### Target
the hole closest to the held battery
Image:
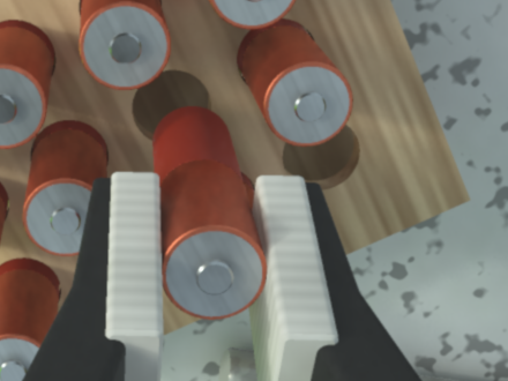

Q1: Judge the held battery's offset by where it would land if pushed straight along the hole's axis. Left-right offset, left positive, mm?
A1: -2.0 mm
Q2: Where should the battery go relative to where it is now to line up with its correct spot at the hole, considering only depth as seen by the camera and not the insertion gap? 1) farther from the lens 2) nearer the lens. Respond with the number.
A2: 2
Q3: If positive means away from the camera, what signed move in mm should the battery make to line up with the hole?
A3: -4.6 mm
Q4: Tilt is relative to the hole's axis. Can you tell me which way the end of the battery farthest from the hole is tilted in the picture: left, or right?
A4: Left
